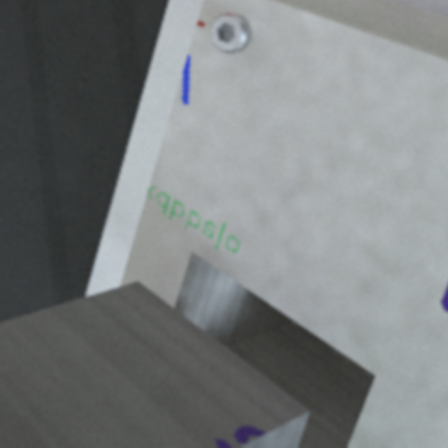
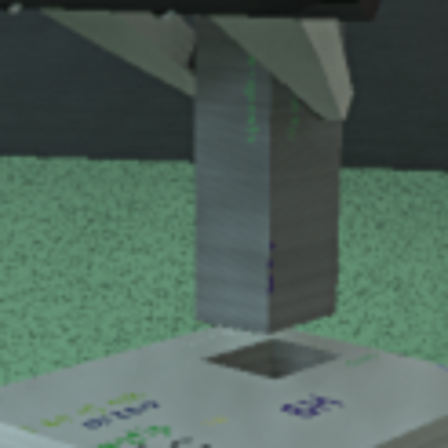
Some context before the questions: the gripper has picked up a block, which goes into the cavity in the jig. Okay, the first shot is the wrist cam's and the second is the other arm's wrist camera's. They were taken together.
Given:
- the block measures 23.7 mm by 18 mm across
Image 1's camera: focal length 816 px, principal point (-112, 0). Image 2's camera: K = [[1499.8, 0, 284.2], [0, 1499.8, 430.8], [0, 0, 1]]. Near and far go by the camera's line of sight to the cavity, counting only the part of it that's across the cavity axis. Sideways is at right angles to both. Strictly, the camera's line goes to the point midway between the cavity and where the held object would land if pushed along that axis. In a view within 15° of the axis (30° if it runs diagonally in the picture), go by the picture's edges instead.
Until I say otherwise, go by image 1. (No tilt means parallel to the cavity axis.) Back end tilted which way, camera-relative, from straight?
Away from the camera.
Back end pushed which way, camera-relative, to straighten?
Toward the camera.
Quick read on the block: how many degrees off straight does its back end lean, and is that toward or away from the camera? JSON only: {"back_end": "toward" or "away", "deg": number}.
{"back_end": "away", "deg": 2}
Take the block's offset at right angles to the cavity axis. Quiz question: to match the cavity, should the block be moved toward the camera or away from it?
Toward it
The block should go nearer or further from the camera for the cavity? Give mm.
Nearer, 3.5 mm.
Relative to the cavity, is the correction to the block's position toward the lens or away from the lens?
Toward the lens
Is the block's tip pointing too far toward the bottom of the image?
No
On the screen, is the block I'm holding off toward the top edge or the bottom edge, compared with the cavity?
bottom
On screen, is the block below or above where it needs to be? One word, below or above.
below
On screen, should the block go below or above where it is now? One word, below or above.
above
